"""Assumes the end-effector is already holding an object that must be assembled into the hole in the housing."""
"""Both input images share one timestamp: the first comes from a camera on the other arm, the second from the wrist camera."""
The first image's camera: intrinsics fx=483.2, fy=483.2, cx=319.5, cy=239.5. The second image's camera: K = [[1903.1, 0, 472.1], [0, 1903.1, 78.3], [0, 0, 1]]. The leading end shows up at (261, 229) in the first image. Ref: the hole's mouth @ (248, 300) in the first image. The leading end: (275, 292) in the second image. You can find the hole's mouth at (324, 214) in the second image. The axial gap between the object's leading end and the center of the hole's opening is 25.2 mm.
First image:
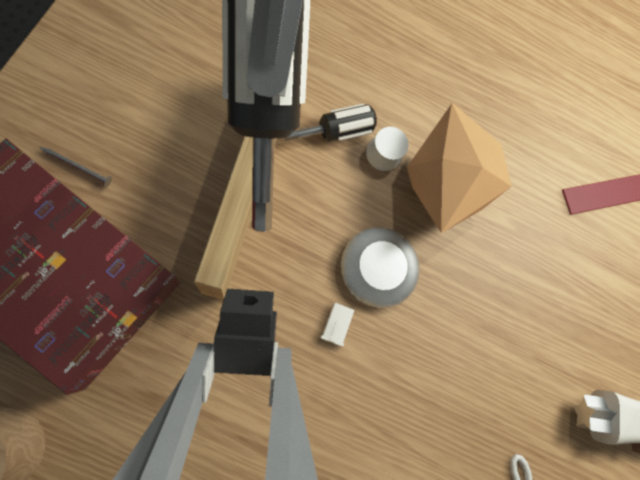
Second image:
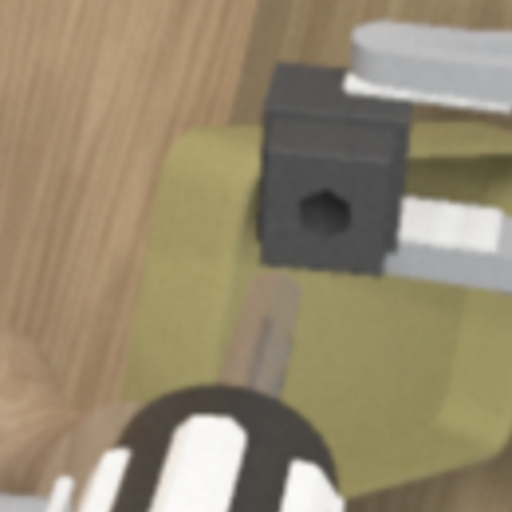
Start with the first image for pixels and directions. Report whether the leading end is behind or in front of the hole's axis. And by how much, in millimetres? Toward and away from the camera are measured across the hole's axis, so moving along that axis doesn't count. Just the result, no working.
3.2 mm behind
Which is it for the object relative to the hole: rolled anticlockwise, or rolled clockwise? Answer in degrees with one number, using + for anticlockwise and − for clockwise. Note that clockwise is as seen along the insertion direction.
-5
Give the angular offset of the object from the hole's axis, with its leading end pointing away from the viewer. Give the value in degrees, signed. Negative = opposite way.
-1
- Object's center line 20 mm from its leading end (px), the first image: (262, 169)
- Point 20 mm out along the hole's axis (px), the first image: (250, 246)
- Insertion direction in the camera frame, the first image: [-0.10, 0.92, 0.38]
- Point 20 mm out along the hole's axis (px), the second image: (308, 295)
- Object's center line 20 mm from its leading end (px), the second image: (247, 395)
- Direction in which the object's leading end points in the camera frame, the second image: [0.05, -0.43, 0.90]
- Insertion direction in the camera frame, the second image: [0.02, -0.40, 0.92]
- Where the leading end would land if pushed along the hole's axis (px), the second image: (299, 190)
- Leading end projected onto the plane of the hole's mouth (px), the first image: (258, 296)
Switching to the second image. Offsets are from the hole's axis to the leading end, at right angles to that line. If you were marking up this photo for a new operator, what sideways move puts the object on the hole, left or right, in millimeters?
Right, 3.8 mm
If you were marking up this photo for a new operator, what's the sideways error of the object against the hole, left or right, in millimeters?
Left, 3.8 mm
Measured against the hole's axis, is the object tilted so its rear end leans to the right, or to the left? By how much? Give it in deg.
1 degree left
